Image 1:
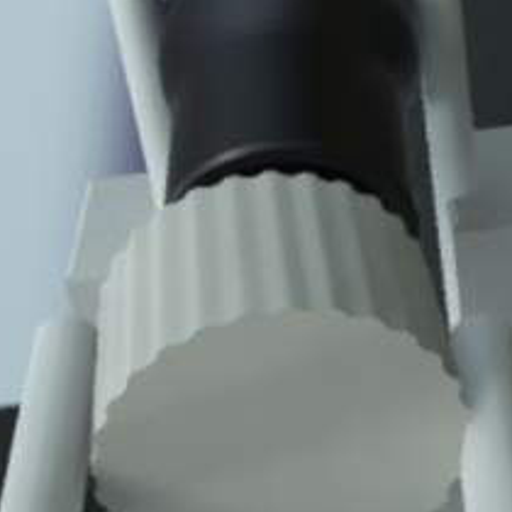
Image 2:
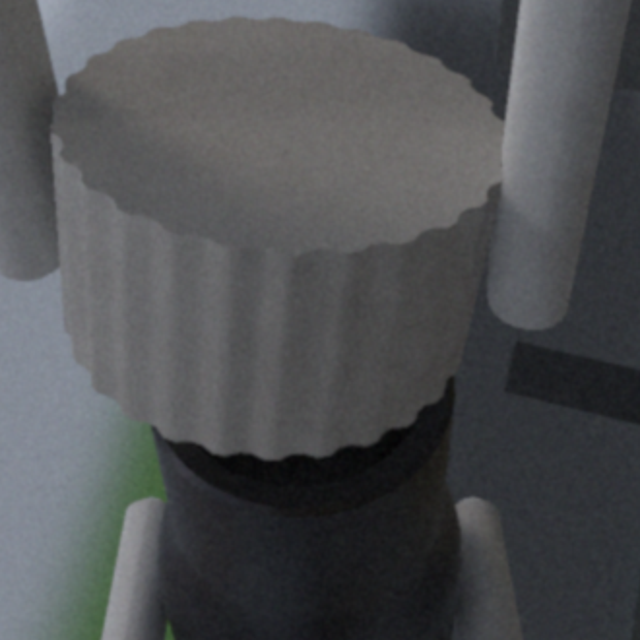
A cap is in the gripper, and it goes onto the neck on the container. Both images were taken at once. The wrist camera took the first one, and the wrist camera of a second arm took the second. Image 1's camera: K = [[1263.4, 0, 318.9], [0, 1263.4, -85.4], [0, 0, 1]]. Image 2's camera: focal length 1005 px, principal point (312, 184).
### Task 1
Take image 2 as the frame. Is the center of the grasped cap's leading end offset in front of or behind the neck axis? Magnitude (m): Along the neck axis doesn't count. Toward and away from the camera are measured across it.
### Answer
0.0005 m behind

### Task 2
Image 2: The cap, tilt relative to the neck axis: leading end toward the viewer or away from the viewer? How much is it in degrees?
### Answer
7° toward

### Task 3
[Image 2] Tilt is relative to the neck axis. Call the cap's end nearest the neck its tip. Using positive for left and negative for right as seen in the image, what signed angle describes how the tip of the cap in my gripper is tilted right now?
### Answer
7°

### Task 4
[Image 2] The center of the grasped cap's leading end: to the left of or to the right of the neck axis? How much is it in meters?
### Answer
0.0021 m left

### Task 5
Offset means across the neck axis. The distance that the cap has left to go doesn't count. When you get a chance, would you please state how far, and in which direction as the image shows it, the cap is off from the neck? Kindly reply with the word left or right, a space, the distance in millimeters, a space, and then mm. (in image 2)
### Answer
left 2.1 mm
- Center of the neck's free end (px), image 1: (290, 239)
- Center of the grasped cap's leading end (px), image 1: (266, 307)
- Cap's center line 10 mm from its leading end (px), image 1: (276, 394)
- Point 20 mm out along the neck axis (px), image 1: (291, 428)
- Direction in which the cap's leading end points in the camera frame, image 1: [-0.12, -0.42, 0.90]
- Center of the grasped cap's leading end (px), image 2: (268, 302)
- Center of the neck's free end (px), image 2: (300, 374)
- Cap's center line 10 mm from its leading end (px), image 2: (277, 192)
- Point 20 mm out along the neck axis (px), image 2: (289, 184)
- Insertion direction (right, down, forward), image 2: [0.03, 0.75, 0.66]
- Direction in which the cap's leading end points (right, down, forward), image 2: [-0.09, 0.82, 0.56]
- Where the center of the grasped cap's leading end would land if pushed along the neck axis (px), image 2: (273, 370)
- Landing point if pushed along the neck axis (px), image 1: (267, 238)
